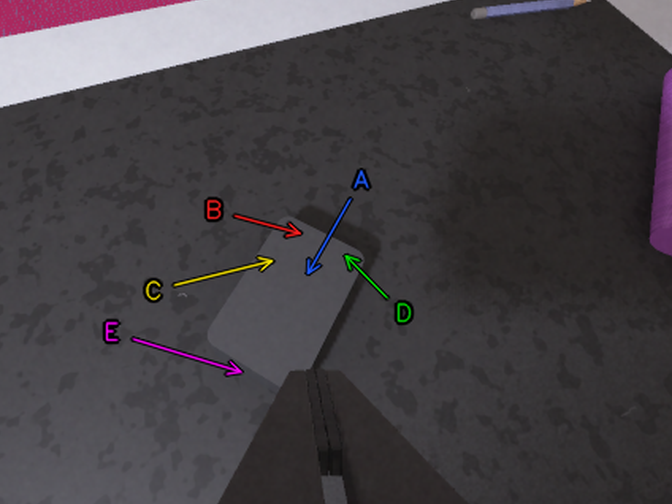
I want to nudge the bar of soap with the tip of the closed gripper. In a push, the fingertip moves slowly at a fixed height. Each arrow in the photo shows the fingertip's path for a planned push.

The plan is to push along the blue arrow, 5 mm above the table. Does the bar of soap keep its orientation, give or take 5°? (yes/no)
yes
